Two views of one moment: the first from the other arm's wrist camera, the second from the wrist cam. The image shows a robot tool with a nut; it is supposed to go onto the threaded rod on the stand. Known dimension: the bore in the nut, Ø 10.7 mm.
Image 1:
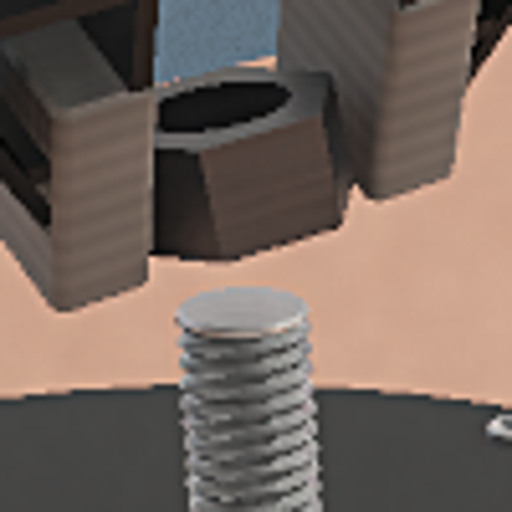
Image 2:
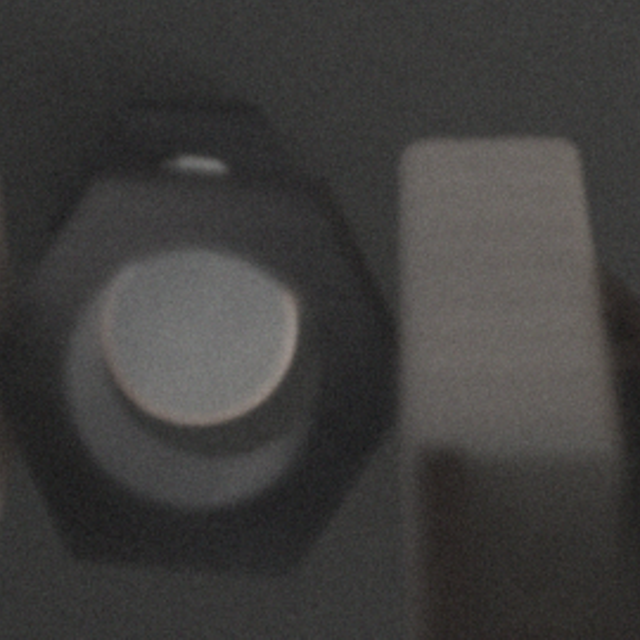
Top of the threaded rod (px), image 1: (242, 306)
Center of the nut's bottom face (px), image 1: (240, 218)
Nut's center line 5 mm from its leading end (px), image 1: (226, 153)
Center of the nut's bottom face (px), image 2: (215, 342)
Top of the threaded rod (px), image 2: (199, 327)
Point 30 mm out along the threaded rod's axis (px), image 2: (220, 506)
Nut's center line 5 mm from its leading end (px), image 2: (202, 362)
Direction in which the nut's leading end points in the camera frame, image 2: [0.07, 0.04, 1.00]
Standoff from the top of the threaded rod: 6.4 mm
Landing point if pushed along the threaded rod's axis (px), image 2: (211, 315)
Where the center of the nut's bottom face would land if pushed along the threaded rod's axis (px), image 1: (245, 303)

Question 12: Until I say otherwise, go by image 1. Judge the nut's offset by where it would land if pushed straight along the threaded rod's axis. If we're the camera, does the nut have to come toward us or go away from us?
toward us

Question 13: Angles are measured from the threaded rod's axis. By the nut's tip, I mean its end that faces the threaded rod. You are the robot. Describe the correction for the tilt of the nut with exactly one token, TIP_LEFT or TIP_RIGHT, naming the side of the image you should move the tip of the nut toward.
TIP_LEFT

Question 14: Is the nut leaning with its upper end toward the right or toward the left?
Its upper end is leaning toward the left.

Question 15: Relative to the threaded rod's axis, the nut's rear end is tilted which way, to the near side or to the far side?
Near side

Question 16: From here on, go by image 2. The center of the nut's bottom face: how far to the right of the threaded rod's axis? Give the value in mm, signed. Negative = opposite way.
+0.6
